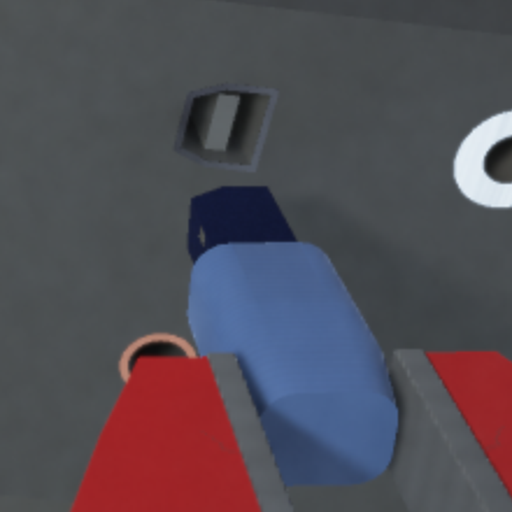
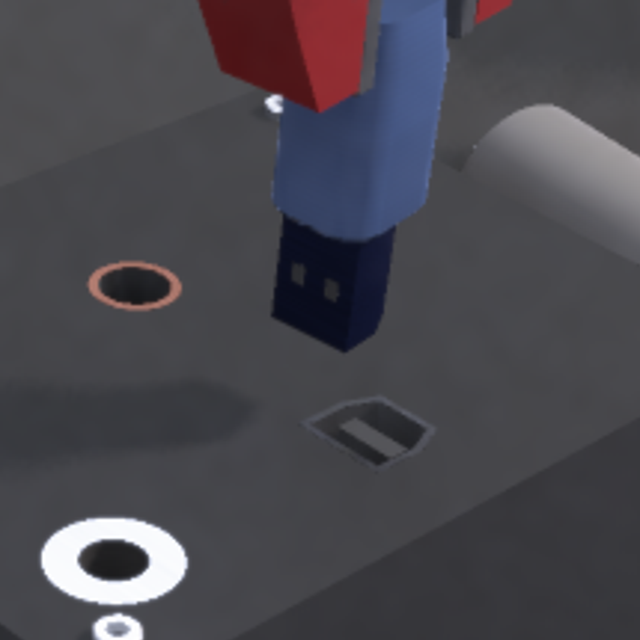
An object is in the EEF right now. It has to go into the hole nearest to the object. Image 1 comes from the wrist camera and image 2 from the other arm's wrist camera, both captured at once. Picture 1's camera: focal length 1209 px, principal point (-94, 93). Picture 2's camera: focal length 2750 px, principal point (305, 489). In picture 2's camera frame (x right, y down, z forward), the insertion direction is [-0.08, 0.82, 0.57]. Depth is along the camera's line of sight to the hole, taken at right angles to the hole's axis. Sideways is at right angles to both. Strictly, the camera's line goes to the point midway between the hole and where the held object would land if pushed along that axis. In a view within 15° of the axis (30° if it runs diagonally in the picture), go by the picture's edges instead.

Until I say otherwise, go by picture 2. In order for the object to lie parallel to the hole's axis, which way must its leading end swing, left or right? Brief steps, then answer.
Leading end at (332, 321)
20 mm back along its center line: (359, 120)
If it were straight, that would be at (352, 116)
The difference has a component of 7.8 px right
At about 12.08 px/mm, that's 7.8 / 12.08 = 0.6 mm
Its back end leans asin(0.6 / 20) = 2° that way, so its leading end points left
Final answer: Right

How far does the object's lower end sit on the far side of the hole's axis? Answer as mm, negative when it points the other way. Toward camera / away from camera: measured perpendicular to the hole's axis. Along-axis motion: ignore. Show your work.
Picture 2: leading end at (332, 321), hole at (373, 430)
Picture 1: leading end at (225, 220), hole at (223, 126)
Let g be the gap along the axis, d the offset away from picture 2's camera, and s the offset to the right in picture 2
s ≈ -4.5 mm
In picture 2 it looks 9.1 mm out along the axis: 0.83 g + 0.55 d + 0.01 s = 9.1
In picture 1 it looks -3.7 mm across the axis (right is positive): -0.99 d - 0.11 s = -3.7
Solving: g = 8.2 mm, d = 4.2 mm
Final answer: 4.2

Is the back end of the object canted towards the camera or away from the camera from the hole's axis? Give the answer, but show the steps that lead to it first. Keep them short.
Leading end at (332, 321)
20 mm back along its center line: (359, 120)
If it were straight, that would be at (352, 116)
The difference has a component of 3.2 px towards the camera
At about 5.52 px/mm, that's 3.2 / 5.52 = 0.6 mm
Its back end leans asin(0.6 / 20) = 2° that way, so its leading end points away from the camera
Final answer: Towards

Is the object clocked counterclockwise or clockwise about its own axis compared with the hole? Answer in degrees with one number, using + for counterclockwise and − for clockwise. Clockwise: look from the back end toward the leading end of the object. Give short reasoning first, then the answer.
Across its leading end, its midline runs from (295, 302) to (369, 339)
Matched to the hole, that would run from (300, 300) to (365, 341)
So it's rolled about 8° counterclockwise
Final answer: 8

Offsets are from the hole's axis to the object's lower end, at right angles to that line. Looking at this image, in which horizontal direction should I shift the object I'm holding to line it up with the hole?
To the right.
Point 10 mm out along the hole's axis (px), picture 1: (247, 177)
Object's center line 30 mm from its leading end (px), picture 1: (318, 423)
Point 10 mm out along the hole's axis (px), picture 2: (384, 333)
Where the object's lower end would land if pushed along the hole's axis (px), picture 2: (325, 399)
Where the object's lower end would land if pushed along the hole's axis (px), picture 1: (207, 177)

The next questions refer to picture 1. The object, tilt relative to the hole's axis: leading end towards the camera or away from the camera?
Away

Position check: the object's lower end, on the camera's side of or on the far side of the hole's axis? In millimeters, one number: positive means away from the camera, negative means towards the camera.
5.1

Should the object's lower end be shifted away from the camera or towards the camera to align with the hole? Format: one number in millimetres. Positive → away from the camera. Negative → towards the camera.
-5.1
